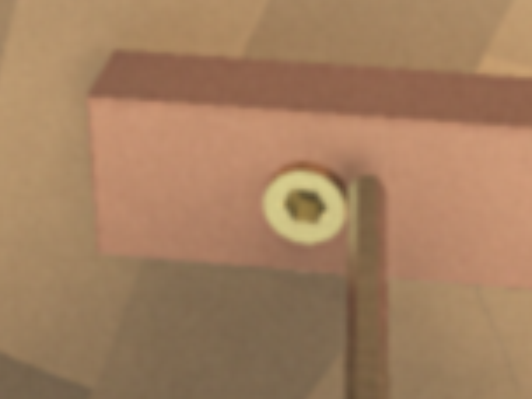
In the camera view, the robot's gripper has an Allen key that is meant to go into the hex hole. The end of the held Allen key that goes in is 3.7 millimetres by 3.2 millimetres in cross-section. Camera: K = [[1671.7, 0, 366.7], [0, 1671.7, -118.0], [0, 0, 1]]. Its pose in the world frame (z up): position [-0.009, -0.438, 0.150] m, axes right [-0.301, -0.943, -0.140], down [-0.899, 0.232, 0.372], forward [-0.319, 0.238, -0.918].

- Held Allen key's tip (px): (367, 187)
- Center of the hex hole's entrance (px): (304, 207)
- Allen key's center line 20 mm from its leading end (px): (367, 309)
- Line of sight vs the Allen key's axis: 32°
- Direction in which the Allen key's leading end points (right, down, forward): [0.00, -0.37, 0.93]
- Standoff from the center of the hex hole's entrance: 4.2 mm
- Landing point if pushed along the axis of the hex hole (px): (372, 165)
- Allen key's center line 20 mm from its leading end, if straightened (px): (335, 309)
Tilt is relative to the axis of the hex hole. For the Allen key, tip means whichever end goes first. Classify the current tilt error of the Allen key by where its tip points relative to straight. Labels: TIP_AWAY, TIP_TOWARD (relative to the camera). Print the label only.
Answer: TIP_AWAY
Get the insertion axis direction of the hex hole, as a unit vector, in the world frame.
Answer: [0.00, 0.00, -1.00]
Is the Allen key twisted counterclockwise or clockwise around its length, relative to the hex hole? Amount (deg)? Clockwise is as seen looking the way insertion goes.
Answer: Can't tell exactly from this view: probably between 13° clockwise and 15° counterclockwise. A closer look or another angle would help.
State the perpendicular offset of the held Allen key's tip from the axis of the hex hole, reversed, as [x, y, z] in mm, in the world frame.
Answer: [-3.3, 8.5, 0.0]
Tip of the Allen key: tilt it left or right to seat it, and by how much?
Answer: Right by 8°
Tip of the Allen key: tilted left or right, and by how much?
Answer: Left by 8°
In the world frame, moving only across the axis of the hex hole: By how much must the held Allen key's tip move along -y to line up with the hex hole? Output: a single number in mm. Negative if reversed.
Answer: -8.5
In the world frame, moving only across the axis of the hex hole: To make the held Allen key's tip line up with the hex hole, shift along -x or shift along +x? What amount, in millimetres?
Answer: 3.3 mm -x
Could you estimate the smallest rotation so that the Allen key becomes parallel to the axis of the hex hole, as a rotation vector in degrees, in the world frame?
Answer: [-8, 2, 0]
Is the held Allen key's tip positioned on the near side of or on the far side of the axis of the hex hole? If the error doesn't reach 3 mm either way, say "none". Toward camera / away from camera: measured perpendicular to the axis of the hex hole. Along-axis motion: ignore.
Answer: Near side
